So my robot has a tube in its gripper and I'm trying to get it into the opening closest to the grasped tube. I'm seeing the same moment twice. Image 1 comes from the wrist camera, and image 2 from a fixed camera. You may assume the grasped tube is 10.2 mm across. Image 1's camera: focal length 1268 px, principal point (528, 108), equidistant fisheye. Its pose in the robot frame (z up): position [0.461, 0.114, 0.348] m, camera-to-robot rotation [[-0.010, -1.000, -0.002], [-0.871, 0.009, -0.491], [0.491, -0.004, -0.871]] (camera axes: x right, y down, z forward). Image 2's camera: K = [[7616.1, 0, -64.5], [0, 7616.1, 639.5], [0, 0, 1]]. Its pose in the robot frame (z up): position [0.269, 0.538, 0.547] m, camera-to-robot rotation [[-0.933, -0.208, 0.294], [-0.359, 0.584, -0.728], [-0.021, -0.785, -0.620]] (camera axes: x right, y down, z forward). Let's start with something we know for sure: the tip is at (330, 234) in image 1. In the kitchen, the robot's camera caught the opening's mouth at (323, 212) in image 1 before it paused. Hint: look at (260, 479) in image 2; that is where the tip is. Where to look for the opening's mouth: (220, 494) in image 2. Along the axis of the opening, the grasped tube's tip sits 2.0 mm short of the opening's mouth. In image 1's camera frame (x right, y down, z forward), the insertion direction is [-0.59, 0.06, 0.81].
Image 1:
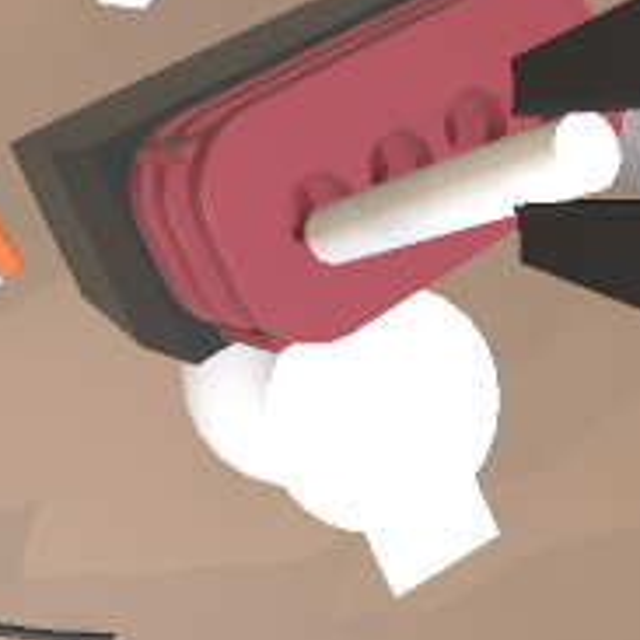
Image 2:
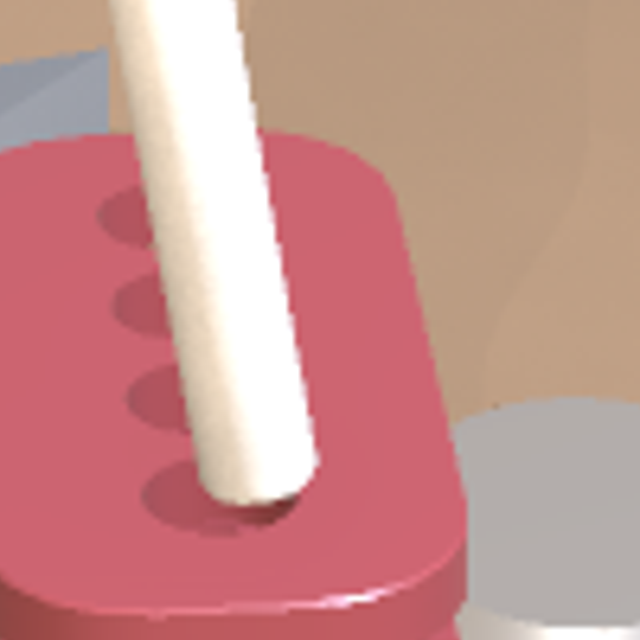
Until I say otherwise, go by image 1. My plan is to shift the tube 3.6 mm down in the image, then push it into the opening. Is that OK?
No. That move goes the wrong way. Swing the tube's back end 10 degrees down in the image, pivoting on its tip. Shift the tube 3.6 mm up in the image. Then slide it straight in.
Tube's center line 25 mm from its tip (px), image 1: (405, 210)
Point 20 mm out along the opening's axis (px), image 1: (381, 214)
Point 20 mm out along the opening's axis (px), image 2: (217, 291)
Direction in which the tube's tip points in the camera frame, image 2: [0.18, 0.88, 0.44]
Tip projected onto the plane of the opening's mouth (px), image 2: (260, 500)
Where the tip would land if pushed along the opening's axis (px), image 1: (324, 234)
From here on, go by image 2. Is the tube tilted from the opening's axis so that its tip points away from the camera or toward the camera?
Toward
